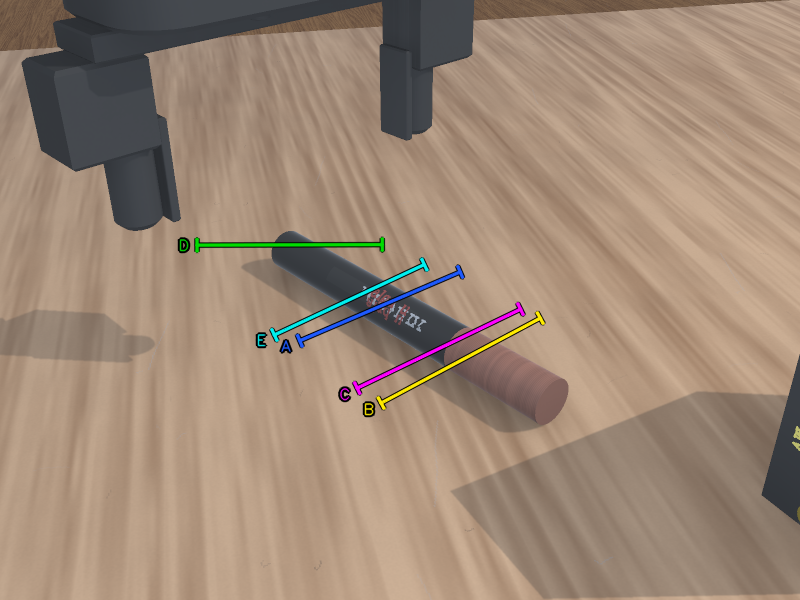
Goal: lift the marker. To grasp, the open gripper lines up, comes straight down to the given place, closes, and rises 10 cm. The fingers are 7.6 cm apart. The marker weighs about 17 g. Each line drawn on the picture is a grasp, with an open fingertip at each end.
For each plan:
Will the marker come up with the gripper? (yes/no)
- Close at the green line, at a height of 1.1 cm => no
